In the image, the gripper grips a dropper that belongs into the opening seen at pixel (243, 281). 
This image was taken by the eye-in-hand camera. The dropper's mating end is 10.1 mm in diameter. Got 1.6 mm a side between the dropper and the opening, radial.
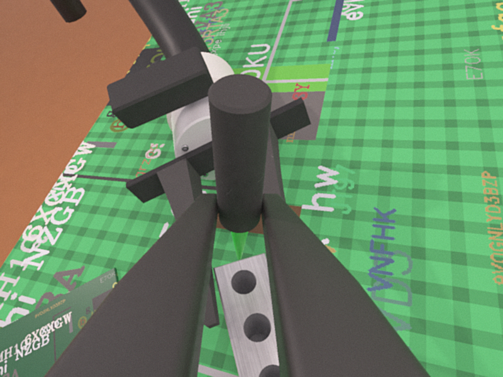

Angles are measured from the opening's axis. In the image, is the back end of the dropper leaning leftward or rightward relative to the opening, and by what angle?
Rightward, 4°
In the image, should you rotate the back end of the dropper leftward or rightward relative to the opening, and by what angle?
Leftward, 4°
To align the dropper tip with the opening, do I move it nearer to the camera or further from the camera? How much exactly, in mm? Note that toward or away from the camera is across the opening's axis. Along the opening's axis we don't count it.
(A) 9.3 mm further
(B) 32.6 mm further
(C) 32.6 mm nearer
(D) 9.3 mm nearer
D
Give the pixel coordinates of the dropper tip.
(239, 258)
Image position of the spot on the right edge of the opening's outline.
(256, 279)
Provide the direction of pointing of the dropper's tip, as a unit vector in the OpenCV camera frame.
[-0.03, 0.61, 0.79]
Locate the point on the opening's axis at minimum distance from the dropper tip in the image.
(242, 275)
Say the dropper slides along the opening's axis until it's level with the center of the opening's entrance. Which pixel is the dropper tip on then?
(240, 265)
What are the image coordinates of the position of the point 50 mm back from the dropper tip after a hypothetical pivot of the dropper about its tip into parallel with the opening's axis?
(230, 202)
